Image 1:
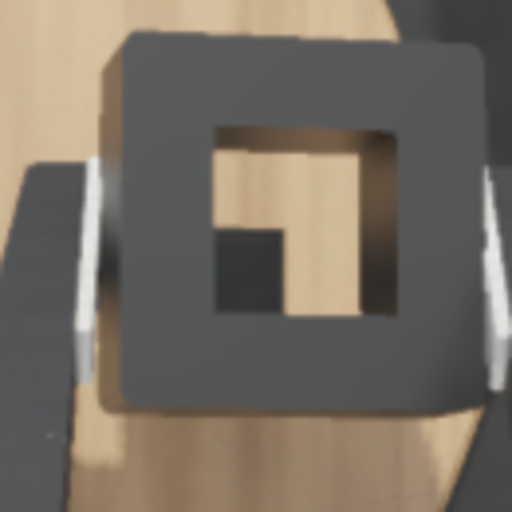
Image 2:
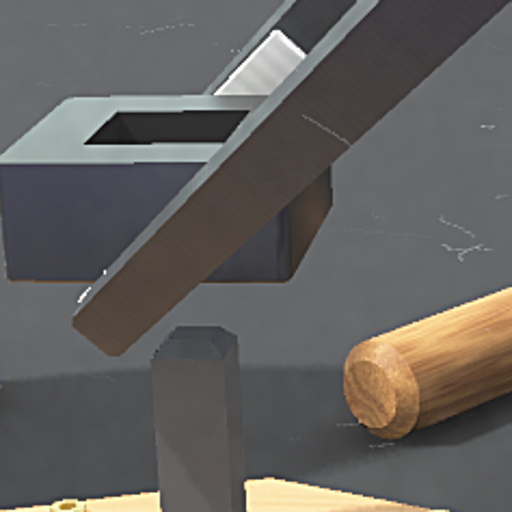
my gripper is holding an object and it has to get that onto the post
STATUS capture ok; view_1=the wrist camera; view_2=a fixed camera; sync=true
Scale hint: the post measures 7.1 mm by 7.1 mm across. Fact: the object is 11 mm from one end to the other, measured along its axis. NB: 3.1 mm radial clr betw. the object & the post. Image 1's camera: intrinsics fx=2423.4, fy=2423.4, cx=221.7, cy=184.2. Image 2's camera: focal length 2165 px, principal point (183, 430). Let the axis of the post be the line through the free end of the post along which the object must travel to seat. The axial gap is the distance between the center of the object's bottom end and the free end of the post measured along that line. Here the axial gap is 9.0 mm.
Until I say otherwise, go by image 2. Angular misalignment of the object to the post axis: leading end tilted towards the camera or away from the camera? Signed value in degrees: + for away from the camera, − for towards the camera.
1

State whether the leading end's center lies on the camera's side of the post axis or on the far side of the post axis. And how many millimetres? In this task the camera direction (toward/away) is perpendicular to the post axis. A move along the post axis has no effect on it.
0 mm

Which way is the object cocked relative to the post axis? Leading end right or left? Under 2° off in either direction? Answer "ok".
ok
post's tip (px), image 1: (246, 270)
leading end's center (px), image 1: (273, 240)
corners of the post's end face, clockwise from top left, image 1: (220, 243), (272, 244), (272, 297), (220, 295)
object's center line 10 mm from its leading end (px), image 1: (303, 222)
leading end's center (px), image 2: (176, 241)
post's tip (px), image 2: (193, 332)
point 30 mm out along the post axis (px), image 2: (175, 21)
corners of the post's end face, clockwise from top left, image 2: (177, 325), (219, 326), (210, 339), (168, 339)
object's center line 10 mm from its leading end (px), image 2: (169, 139)
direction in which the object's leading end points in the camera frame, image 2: [0.06, 0.93, 0.36]
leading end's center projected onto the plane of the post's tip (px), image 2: (181, 332)
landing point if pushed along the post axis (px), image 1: (246, 254)

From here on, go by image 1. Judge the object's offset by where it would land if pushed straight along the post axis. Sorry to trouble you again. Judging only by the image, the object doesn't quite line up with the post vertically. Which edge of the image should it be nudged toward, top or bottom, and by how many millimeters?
Bottom, 1 mm

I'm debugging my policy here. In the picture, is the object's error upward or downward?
Upward
